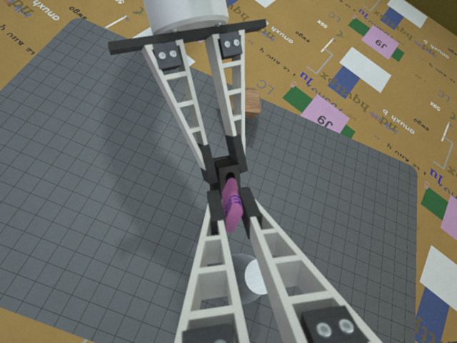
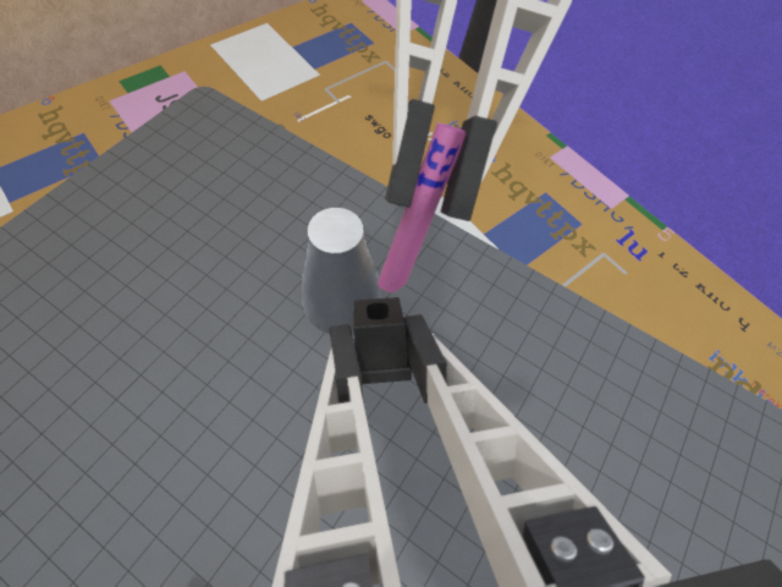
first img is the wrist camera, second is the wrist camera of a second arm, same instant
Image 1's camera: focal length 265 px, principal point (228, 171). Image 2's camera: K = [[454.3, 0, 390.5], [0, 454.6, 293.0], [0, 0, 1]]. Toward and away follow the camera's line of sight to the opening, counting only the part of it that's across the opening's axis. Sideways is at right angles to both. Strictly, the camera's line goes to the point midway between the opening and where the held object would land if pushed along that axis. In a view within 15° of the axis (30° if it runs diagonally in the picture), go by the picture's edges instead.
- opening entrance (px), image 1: (230, 182)
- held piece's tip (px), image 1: (229, 187)
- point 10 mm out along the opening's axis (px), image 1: (235, 186)
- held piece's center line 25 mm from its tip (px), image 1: (230, 198)
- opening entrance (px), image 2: (377, 310)
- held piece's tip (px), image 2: (392, 283)
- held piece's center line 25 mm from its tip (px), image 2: (414, 226)
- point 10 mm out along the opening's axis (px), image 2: (376, 287)
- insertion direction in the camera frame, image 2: [0.05, 0.94, 0.34]
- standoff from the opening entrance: 11.4 mm
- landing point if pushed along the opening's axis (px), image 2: (393, 310)
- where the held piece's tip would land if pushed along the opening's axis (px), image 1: (223, 182)
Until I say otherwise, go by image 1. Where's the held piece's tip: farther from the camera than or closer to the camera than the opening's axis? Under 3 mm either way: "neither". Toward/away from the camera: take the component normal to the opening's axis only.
closer
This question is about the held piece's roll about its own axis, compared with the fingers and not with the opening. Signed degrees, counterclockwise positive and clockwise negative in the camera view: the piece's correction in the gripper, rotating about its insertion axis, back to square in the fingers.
27.3°
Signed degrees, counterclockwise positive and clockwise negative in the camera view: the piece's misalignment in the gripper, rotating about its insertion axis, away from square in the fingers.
-27.3°
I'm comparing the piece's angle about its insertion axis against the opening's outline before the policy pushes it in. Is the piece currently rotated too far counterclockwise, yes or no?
No.
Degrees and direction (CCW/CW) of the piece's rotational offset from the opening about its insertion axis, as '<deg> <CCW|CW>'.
28.7 CW
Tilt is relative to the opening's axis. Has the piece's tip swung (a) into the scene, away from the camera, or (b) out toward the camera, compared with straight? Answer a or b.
a
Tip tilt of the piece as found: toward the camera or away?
As found, the tip is tilted 20.7° away from the camera.
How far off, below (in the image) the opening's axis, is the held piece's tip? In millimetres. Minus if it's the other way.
+4.3
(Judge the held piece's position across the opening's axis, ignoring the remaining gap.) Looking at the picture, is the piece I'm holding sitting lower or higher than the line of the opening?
lower
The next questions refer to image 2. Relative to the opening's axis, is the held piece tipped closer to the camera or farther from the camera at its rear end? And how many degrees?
7.6° closer
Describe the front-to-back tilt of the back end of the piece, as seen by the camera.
Leaning toward the camera
